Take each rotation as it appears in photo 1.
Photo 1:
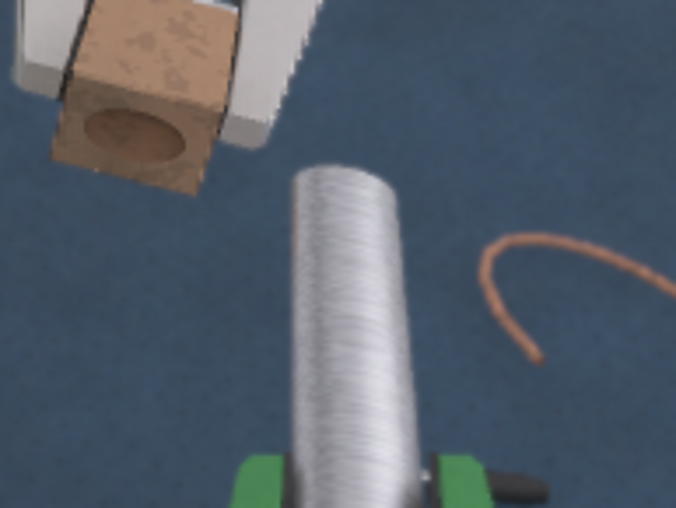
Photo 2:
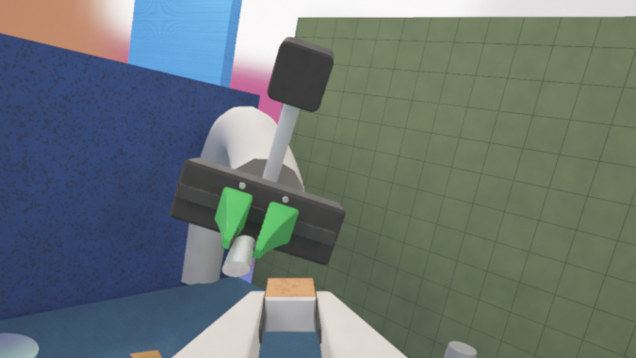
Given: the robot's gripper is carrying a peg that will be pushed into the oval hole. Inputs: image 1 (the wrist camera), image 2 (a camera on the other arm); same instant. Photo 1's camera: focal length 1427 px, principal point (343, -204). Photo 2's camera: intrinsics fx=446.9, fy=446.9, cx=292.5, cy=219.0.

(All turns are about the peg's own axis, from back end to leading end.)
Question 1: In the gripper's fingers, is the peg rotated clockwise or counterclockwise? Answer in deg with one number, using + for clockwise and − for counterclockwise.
20
